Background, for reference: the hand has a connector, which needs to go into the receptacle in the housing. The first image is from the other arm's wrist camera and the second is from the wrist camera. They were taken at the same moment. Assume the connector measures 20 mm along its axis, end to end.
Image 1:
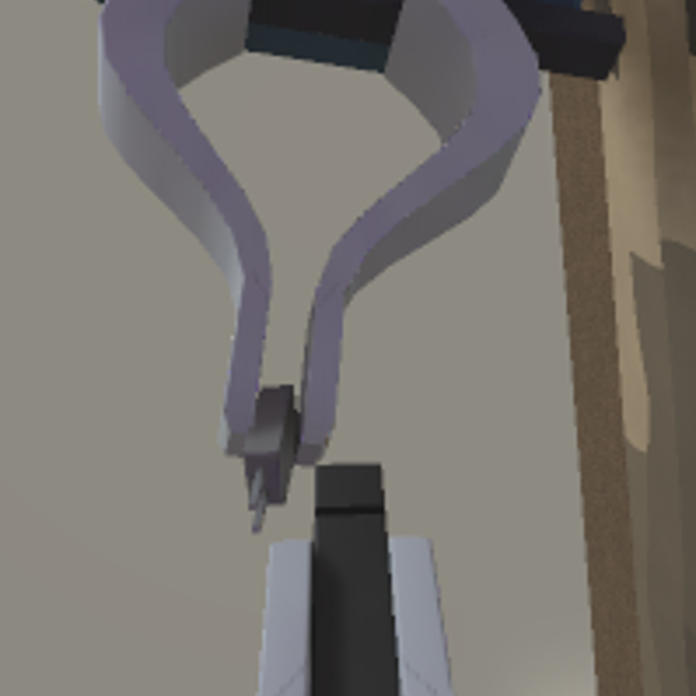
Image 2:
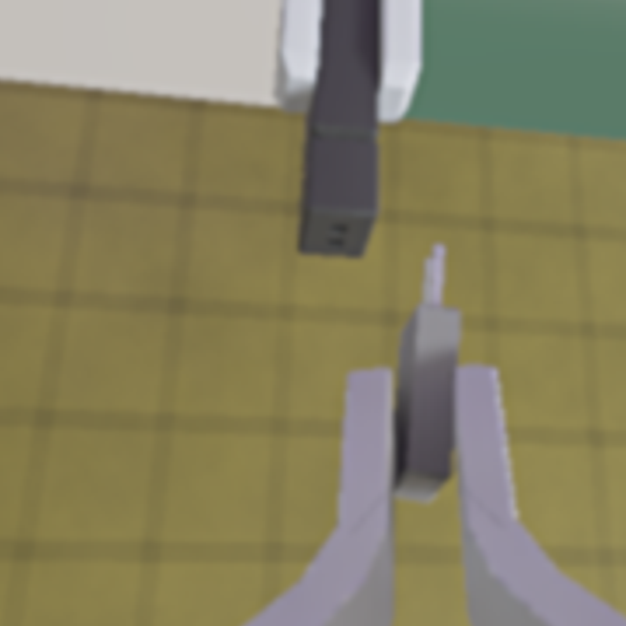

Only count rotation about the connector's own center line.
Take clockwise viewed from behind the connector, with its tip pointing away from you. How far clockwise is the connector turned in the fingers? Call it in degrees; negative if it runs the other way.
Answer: 16

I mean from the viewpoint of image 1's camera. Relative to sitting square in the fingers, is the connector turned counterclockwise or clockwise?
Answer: Counterclockwise
